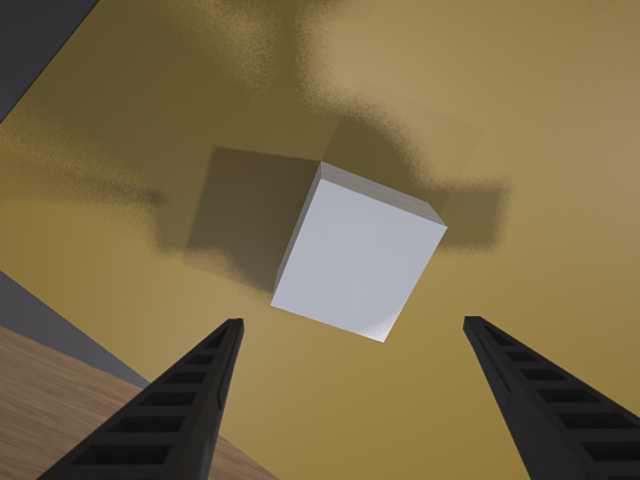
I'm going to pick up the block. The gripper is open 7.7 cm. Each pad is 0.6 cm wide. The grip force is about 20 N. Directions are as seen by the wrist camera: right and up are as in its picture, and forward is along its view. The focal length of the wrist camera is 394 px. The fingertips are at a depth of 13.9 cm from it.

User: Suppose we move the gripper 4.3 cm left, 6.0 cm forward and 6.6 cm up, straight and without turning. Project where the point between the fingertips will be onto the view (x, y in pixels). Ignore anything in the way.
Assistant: (257, 167)

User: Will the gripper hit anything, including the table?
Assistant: Yes

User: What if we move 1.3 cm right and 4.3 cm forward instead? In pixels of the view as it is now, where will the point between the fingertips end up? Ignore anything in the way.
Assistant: (373, 303)

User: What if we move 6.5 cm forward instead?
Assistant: (342, 297)

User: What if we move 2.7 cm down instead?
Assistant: (353, 401)

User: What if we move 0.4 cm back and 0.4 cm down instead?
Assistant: (354, 339)

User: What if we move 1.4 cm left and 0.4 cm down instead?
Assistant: (314, 335)

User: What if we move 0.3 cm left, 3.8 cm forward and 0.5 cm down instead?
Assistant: (338, 315)

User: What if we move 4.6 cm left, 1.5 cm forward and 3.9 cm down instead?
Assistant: (231, 415)

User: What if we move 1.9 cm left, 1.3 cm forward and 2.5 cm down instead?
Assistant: (300, 380)
